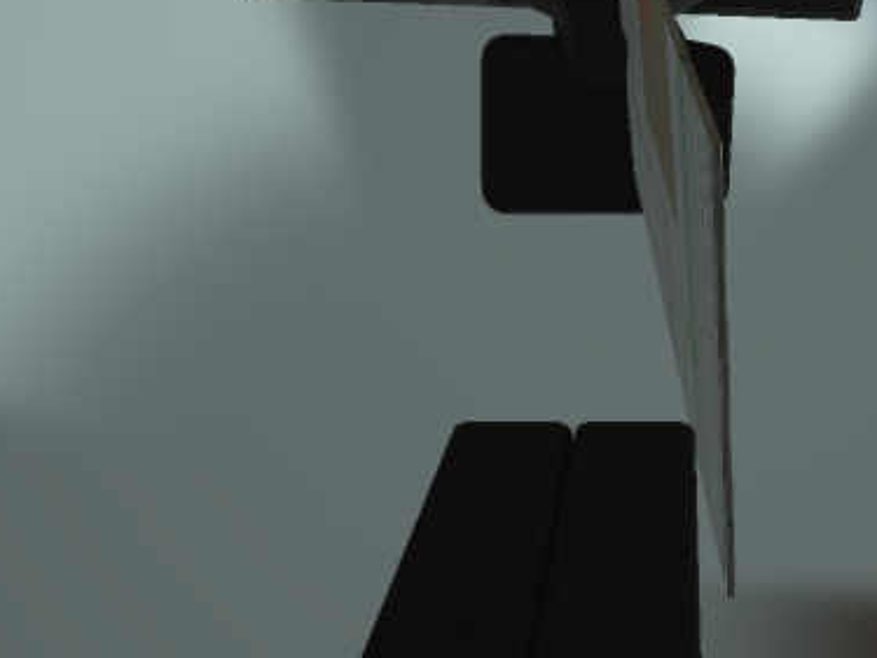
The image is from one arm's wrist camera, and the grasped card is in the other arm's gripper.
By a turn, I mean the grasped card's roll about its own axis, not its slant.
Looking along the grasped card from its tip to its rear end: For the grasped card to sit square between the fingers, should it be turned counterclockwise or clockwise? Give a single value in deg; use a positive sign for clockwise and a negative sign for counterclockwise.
9

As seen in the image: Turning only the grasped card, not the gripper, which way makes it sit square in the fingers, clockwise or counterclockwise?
clockwise

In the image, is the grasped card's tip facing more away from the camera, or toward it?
toward

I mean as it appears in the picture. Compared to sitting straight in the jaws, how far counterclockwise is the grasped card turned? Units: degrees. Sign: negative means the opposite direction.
9

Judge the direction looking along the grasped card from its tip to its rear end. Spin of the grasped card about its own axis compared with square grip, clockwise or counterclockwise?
counterclockwise
